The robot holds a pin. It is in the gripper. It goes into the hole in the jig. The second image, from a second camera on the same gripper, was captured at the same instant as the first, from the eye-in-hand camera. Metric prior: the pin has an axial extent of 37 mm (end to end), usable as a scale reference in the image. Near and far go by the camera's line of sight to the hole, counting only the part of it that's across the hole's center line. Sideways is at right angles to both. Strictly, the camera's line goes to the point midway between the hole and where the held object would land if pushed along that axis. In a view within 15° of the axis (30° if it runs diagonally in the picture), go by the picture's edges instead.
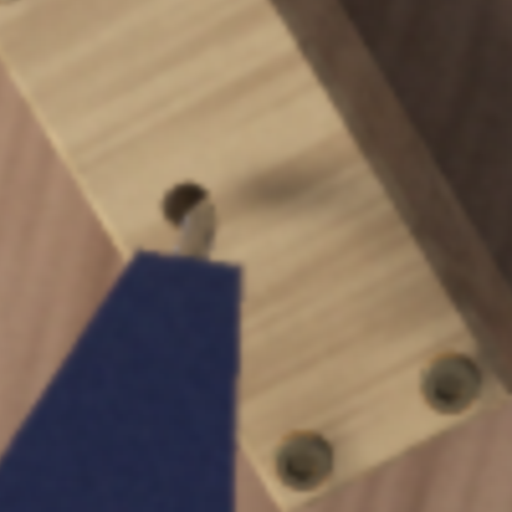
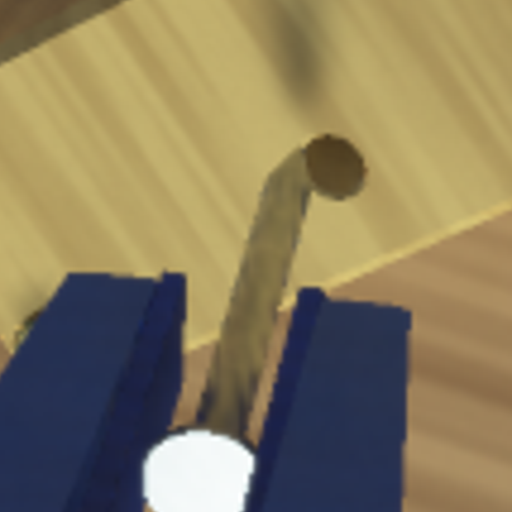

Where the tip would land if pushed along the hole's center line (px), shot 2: (307, 137)
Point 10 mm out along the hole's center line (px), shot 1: (172, 244)
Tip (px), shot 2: (299, 148)
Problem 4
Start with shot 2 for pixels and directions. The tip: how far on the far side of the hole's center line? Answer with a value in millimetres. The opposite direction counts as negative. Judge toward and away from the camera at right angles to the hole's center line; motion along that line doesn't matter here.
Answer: -1.0
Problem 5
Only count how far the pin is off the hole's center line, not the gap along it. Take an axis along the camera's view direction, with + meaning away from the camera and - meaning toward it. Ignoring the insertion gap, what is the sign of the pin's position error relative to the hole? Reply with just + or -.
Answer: -
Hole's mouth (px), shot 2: (331, 166)
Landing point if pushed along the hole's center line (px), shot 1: (211, 191)
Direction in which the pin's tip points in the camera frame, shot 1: [0.07, -0.35, 0.94]
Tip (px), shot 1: (208, 196)
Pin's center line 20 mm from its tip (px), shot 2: (252, 315)
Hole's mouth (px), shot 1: (188, 207)
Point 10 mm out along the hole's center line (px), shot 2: (282, 242)
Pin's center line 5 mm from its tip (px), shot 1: (200, 224)
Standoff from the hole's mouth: 1.6 mm
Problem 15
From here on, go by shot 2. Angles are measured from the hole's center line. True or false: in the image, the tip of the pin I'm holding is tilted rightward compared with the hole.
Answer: False
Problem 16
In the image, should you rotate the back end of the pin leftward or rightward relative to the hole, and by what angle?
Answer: Leftward, 10°
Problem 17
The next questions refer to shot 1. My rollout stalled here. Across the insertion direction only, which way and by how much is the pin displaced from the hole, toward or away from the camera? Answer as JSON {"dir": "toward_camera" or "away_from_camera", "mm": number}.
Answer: {"dir": "toward_camera", "mm": 2.5}
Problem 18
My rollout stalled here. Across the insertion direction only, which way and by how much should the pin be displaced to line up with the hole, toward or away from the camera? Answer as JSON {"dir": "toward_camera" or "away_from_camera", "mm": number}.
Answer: {"dir": "away_from_camera", "mm": 2.5}
